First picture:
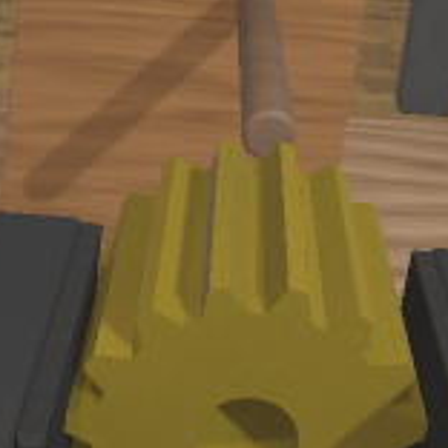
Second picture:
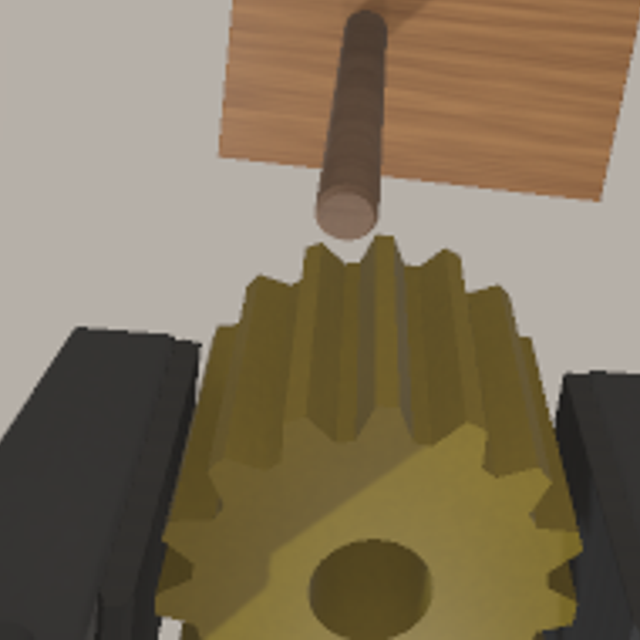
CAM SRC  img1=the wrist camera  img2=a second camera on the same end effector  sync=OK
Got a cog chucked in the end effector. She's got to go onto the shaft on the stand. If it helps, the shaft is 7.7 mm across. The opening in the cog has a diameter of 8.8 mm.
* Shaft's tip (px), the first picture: (269, 137)
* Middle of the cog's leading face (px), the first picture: (246, 264)
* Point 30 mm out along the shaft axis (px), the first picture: (290, 344)
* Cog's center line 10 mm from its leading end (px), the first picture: (246, 359)
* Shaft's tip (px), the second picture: (346, 216)
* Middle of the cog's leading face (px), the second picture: (371, 382)
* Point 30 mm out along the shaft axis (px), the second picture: (319, 479)
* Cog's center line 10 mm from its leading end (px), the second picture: (371, 494)
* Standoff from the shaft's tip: 21.1 mm
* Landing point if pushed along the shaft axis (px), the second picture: (379, 219)
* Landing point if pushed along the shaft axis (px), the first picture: (241, 136)

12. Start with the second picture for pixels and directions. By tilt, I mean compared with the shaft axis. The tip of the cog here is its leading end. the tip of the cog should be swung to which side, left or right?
right

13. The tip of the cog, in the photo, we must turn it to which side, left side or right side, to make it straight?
right

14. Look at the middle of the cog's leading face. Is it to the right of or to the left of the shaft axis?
Right

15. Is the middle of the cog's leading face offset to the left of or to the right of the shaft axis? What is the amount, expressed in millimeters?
3.8 mm right
